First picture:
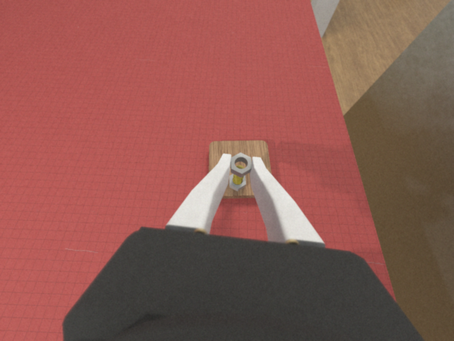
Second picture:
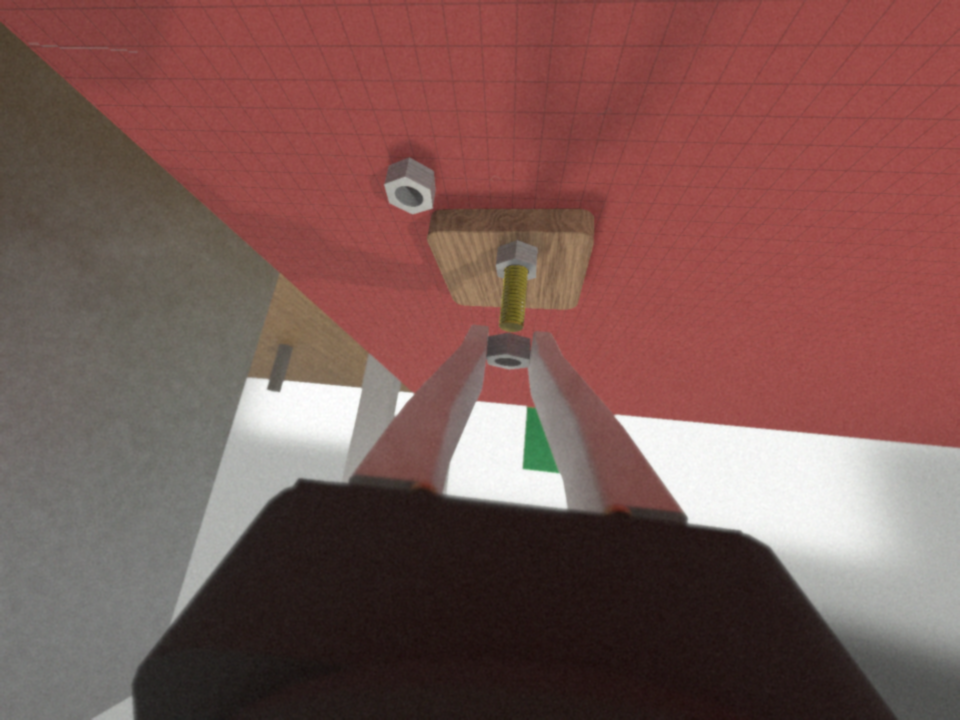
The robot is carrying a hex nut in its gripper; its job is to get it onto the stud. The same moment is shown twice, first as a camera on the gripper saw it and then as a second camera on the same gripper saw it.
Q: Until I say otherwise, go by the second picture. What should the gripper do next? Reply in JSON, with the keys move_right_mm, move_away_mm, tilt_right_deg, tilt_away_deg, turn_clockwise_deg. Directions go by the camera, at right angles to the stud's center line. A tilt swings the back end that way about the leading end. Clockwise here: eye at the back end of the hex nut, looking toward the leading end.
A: {"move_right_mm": 0.0, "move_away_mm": 0.0, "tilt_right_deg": 0, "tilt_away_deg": 0, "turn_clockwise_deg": 0}
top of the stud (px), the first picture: (239, 170)
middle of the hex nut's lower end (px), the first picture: (240, 167)
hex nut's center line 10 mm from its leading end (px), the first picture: (241, 162)
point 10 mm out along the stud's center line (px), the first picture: (240, 166)
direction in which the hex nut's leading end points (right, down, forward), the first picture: [-0.01, 0.39, 0.92]
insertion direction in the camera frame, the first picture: [-0.01, 0.39, 0.92]
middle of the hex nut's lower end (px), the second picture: (509, 341)
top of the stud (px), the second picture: (511, 327)
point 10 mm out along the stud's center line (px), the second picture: (509, 347)
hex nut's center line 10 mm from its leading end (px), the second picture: (507, 361)
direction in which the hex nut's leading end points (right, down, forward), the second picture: [0.11, -0.95, 0.30]
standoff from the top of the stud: 6.9 mm
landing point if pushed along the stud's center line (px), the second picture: (511, 327)
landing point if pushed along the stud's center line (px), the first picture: (239, 170)
